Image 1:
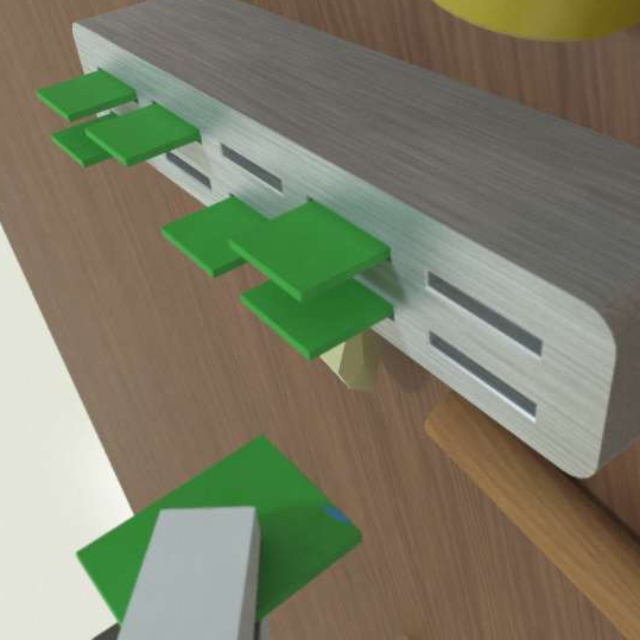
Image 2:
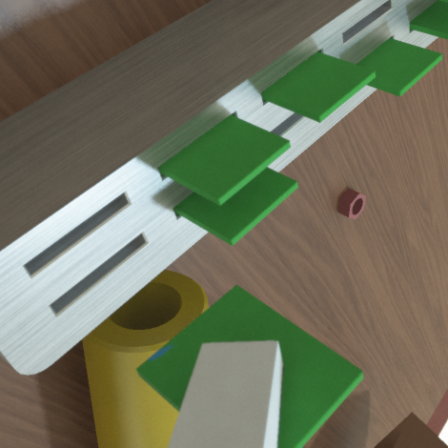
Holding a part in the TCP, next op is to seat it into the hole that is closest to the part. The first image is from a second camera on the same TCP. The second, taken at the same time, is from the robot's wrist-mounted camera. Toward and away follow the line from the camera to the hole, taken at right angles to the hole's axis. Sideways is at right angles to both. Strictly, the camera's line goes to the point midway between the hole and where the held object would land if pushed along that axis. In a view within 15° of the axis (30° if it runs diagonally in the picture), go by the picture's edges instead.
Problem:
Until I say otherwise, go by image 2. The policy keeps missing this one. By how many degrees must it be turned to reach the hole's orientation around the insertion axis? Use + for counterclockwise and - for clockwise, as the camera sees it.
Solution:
2.7°

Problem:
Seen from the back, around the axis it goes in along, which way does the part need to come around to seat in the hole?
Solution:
Counterclockwise

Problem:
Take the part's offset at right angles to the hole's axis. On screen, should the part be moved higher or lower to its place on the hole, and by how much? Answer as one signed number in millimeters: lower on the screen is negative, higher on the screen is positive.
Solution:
+2.7 mm

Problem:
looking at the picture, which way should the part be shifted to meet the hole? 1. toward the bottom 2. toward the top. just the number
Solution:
2

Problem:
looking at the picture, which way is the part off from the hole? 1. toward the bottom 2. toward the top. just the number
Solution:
1

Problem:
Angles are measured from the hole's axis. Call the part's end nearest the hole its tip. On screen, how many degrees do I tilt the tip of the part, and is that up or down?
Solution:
1.8°, down
